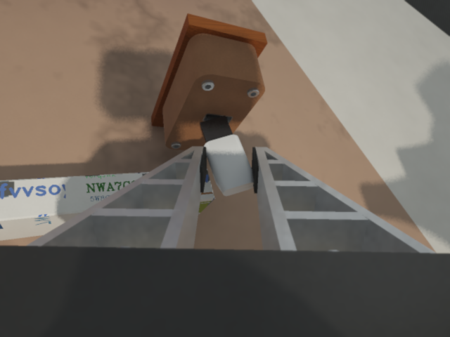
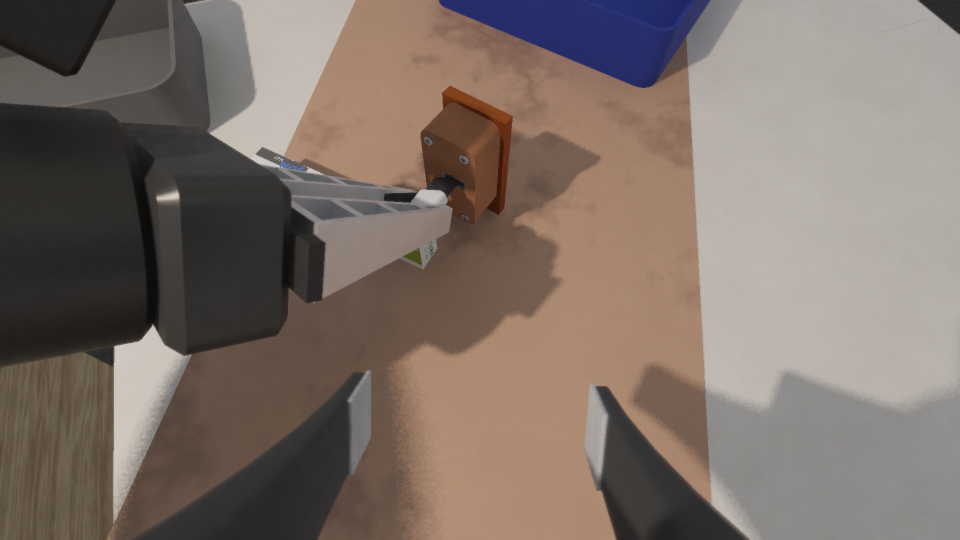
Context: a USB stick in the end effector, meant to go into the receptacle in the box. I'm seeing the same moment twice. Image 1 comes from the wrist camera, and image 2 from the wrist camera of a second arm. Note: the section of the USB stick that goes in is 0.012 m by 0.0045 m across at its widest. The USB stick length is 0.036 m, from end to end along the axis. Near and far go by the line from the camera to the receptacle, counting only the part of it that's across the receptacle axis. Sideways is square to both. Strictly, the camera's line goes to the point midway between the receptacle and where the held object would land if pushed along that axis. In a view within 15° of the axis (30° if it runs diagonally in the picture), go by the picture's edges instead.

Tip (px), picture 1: (212, 121)
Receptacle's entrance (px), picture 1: (217, 118)
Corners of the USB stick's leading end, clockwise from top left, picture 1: (199, 122), (225, 115), (225, 121), (200, 128)
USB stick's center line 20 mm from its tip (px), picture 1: (226, 157)
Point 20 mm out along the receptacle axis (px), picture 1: (224, 156)
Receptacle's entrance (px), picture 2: (453, 181)
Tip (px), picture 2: (445, 180)
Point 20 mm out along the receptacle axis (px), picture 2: (430, 208)
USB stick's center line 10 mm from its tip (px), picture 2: (436, 193)
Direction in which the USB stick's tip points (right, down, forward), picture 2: [0.44, -0.71, 0.55]
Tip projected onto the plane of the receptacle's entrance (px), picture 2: (448, 177)
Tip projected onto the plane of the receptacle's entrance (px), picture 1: (212, 117)
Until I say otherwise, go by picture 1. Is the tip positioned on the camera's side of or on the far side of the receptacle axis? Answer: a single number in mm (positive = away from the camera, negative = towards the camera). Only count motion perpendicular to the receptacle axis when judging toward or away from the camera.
-1.9
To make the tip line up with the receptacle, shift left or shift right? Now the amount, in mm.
2.5 mm right
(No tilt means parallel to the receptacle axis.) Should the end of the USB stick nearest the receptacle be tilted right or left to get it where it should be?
right
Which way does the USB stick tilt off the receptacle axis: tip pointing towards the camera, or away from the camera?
Away
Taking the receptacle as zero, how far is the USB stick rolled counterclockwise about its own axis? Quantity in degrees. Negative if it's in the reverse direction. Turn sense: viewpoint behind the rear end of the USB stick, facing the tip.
24.0
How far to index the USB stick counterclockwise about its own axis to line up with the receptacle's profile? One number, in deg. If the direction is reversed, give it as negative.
-24.0
